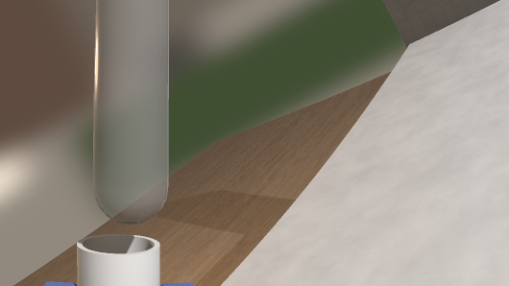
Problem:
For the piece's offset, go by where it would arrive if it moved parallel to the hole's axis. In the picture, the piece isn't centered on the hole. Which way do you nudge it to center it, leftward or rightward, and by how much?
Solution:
Leftward, 3 mm
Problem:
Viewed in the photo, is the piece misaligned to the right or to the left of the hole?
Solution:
Right
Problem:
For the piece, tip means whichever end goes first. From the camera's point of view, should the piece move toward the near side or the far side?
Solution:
Toward the far side.
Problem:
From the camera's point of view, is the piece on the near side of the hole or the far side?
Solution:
The near side.
